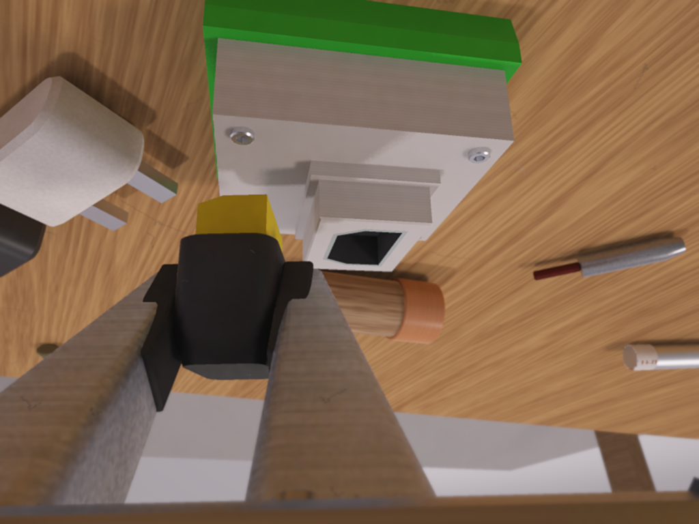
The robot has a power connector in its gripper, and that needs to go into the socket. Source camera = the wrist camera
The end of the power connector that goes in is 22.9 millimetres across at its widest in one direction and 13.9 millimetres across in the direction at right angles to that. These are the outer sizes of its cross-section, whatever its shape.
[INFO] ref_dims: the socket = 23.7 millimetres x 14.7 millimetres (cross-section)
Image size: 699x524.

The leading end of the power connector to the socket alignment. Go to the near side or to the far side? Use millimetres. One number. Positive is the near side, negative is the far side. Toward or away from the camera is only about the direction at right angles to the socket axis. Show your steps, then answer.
Leading end at x=242, y=218, socket at x=360, y=248
Gap along the axis ≈ 1.2 mm
Pushed straight in, it lands at x=242, y=213
Its miss has a component of 34.1 px to the near side
Scale that way ≈ 1.64 px/mm
Offset = 34.1 / 1.64 = 20.8 mm
=> -20.8

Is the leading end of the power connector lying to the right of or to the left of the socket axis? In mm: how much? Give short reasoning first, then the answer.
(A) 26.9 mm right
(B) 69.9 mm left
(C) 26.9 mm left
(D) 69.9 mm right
Leading end at x=242, y=218, socket at x=360, y=248
Gap along the axis ≈ 1.2 mm
Pushed straight in, it lands at x=242, y=213
Its miss has a component of 117.9 px left
Scale that way ≈ 4.39 px/mm
Offset = 117.9 / 4.39 = 26.9 mm
=> C

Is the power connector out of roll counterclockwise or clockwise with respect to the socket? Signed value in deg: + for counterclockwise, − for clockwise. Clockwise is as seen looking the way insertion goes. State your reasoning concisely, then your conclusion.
Across its leading end, its midline runs from x=208, y=219 to x=275, y=218
Matched to the socket, that would run from x=207, y=217 to x=275, y=220
So it's rolled about 11° counterclockwise
=> 11

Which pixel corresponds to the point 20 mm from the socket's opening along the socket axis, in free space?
x=363, y=328
